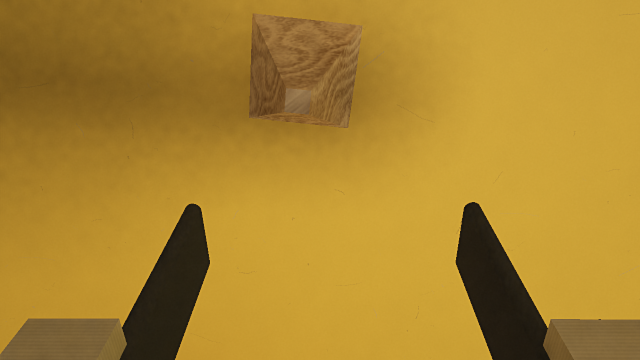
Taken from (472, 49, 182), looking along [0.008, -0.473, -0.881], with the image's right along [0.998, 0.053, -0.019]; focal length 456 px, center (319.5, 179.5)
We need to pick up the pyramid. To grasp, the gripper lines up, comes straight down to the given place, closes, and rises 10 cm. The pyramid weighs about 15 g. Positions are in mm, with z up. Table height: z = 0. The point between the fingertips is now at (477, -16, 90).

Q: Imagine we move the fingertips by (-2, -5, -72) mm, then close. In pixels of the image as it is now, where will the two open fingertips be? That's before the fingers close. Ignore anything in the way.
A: (246, 139) and (405, 137)

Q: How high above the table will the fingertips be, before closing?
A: 17 mm

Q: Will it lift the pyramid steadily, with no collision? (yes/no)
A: no
